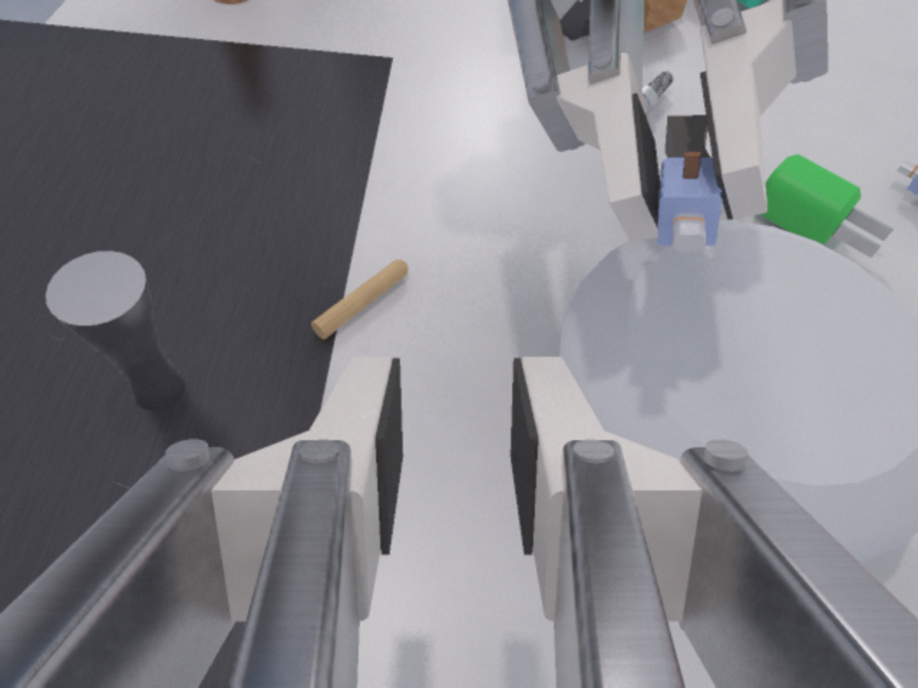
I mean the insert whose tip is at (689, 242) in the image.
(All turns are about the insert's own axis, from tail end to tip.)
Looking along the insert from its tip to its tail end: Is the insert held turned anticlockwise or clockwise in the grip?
Clockwise
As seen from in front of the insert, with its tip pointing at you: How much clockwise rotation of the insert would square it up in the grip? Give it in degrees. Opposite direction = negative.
-17
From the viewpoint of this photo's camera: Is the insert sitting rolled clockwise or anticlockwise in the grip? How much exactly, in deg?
Clockwise, 17°
